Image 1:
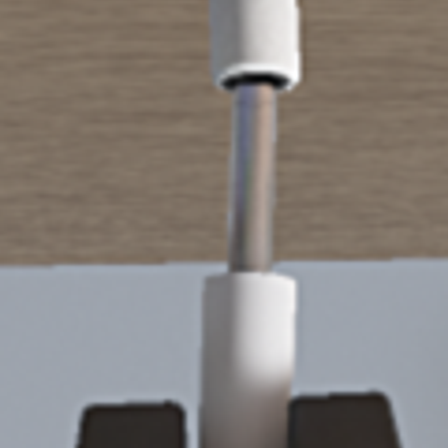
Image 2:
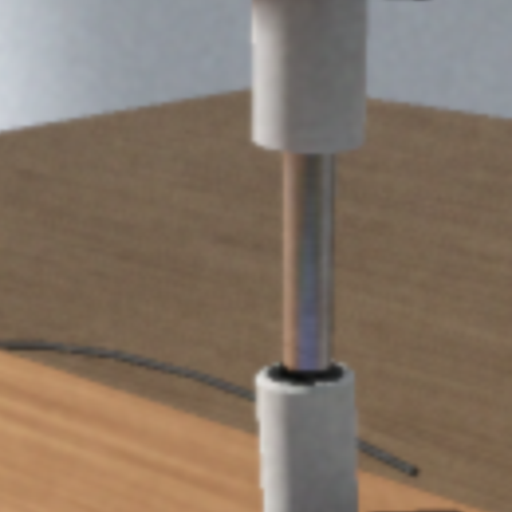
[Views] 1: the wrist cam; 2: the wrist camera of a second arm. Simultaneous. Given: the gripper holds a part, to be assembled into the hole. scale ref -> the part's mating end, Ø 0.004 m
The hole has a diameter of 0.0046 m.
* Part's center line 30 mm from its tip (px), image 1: [244, 416]
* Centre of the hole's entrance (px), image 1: [255, 82]
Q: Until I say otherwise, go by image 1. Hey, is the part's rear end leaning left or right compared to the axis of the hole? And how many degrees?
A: Left, 3.9 degrees
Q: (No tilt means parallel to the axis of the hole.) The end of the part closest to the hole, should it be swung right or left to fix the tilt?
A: It should be swung left.
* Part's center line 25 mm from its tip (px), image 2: [310, 40]
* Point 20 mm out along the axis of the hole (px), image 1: [264, 301]
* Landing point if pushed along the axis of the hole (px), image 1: [254, 83]
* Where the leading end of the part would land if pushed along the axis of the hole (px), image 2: [308, 371]
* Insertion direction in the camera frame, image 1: [-0.04, -1.00, 0.07]
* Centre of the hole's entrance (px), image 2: [305, 372]
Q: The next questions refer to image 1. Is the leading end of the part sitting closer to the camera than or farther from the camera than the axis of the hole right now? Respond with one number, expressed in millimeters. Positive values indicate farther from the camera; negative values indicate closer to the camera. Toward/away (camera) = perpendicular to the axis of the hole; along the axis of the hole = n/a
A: 0.2
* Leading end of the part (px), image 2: [308, 368]
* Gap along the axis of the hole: 0.2 mm
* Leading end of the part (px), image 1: [254, 86]
